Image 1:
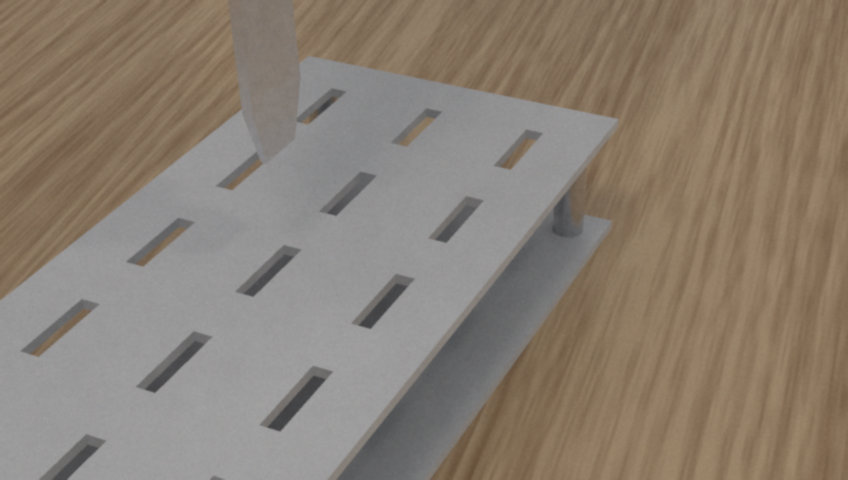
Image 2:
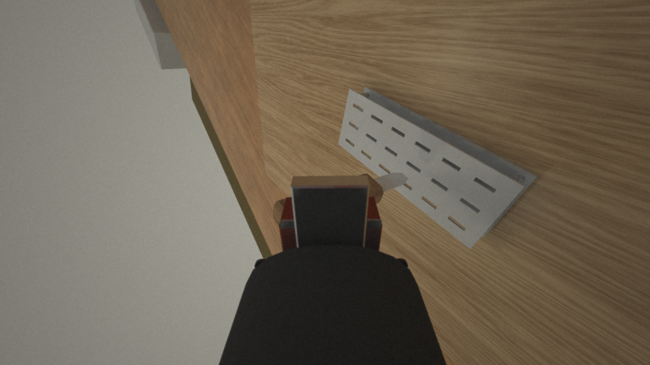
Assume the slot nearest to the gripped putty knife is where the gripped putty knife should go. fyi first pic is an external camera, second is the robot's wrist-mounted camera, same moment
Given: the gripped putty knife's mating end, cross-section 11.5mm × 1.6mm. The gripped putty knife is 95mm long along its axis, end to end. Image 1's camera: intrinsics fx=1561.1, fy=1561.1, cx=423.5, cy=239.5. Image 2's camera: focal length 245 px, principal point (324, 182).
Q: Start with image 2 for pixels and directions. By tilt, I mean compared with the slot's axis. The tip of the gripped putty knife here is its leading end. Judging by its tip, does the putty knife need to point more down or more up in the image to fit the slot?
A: up
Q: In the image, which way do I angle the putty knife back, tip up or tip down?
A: Tip up
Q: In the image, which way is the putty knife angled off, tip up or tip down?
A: Tip down
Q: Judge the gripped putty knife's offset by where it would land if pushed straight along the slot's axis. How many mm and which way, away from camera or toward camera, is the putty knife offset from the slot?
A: 3 mm toward the camera.
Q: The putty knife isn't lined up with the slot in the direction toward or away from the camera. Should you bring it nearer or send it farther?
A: Farther
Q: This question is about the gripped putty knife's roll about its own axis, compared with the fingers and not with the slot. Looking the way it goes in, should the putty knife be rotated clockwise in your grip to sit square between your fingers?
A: No
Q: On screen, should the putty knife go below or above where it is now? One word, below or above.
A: above
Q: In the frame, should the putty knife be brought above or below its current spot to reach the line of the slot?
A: Above
